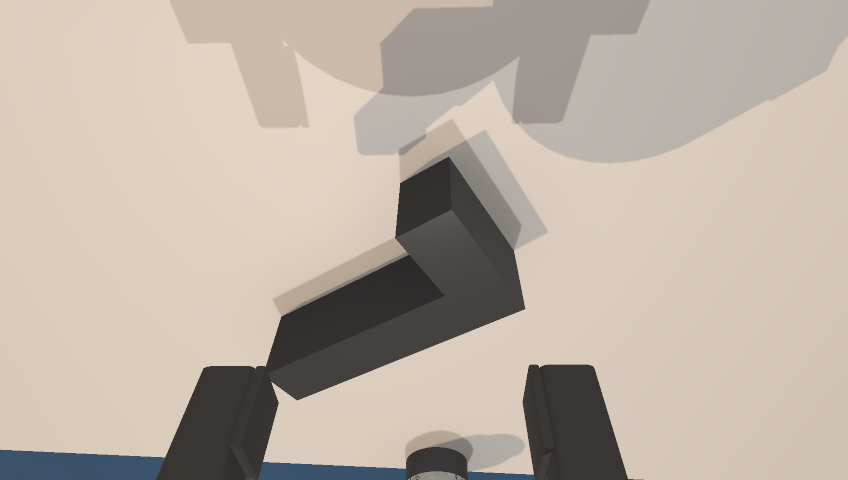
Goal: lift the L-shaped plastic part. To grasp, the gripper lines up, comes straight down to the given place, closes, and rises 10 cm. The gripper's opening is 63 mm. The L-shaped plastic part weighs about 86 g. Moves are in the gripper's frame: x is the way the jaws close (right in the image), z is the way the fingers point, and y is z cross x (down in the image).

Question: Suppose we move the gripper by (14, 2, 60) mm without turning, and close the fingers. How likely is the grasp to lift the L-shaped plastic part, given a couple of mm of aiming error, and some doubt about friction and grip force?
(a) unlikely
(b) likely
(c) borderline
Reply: b

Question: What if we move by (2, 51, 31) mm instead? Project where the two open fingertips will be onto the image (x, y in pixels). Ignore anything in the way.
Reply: (328, 396) and (503, 396)

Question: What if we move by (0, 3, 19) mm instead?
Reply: (291, 331) and (514, 329)

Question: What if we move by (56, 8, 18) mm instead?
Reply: (487, 346) and (711, 345)

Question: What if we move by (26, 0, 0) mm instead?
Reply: (377, 383) and (632, 382)

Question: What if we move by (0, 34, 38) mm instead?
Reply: (320, 348) and (499, 347)
